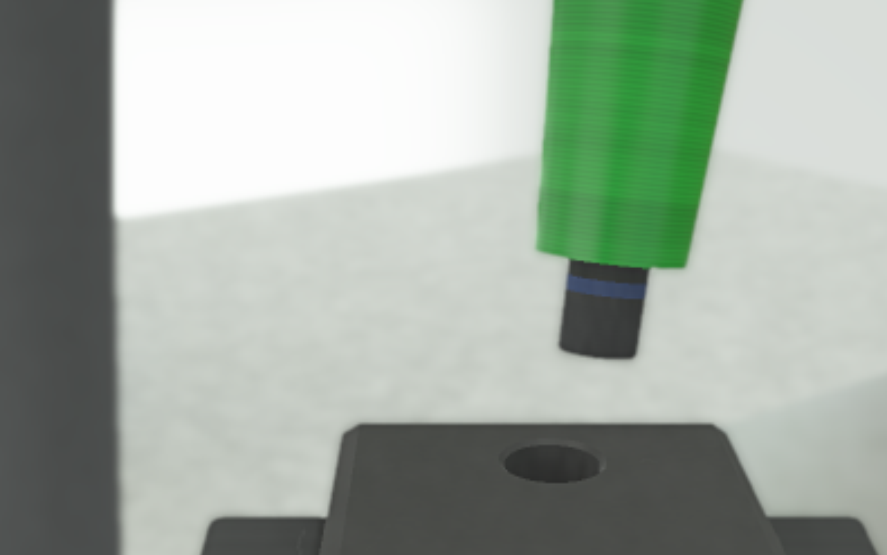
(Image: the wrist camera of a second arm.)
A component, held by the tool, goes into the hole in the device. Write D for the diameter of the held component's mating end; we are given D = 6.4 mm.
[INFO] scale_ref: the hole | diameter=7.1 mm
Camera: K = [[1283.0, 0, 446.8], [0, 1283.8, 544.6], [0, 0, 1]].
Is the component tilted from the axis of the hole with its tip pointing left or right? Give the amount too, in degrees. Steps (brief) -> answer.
Tip at x=596, y=353
20 mm back along its center line: x=634, y=87
If it were straight, that would be at x=612, y=89
The difference has a component of 23.4 px right
At about 13.72 px/mm, that's 23.4 / 13.72 = 1.7 mm
Its back end leans asin(1.7 / 20) = 5° that way, so its tip points left
Answer: left, 5 degrees
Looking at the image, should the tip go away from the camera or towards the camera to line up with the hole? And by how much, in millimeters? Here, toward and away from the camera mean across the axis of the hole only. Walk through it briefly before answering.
Tip at x=596, y=353, hole at x=552, y=459
Gap along the axis ≈ 3.9 mm
Pushed straight in, it lands at x=594, y=398
Its miss has a component of 62.6 px away from the camera
Scale that way ≈ 5.14 px/mm
Offset = 62.6 / 5.14 = 12.2 mm
Answer: towards, 12.2 mm
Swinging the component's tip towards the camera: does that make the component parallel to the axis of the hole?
no
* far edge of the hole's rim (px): x=554, y=440
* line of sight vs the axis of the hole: 65 degrees
